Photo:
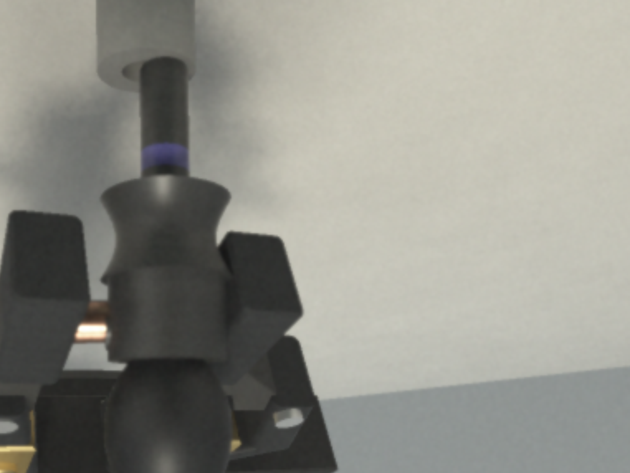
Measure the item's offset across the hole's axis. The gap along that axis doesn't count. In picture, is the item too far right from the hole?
Yes
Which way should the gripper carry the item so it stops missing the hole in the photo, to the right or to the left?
It should carry it to the left.
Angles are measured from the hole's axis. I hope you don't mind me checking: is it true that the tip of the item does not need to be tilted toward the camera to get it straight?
No
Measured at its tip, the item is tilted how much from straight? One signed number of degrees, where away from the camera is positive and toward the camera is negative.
+6°
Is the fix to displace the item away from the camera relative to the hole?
Yes
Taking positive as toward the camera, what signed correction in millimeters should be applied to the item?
-1.4 mm
